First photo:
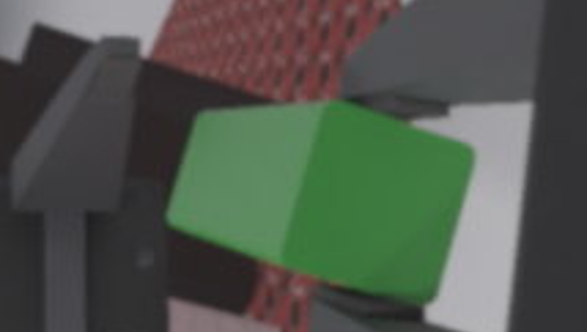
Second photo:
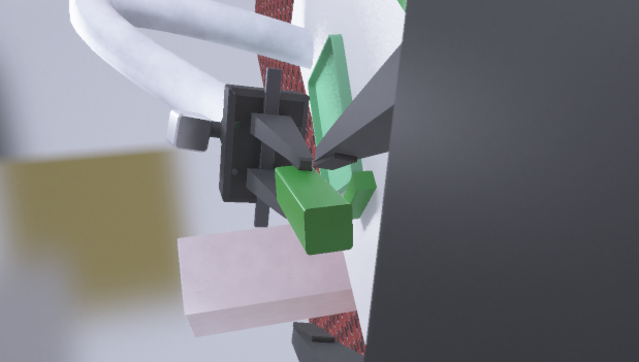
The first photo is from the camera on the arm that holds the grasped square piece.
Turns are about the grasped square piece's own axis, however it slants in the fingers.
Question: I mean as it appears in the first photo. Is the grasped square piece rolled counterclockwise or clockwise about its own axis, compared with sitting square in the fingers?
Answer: clockwise
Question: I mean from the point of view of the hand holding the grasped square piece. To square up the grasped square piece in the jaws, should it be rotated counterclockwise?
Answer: yes
